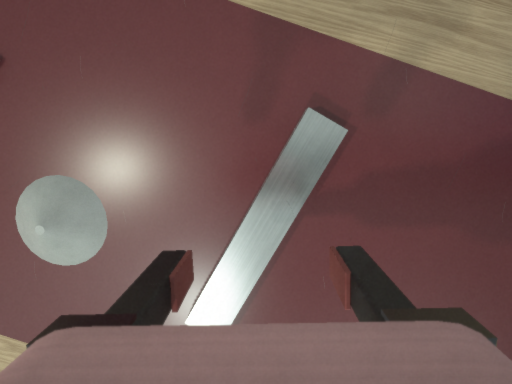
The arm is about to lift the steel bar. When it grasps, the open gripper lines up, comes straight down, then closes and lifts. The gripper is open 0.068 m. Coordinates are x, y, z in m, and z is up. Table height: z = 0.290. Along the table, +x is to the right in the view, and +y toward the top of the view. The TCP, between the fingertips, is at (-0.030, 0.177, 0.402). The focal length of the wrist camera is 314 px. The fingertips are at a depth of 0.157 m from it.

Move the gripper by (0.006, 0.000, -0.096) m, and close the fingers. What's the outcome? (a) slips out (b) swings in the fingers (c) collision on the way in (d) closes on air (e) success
a

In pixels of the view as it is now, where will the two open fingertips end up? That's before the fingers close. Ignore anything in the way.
(227, 217) and (312, 215)

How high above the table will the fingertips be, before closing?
0.016 m
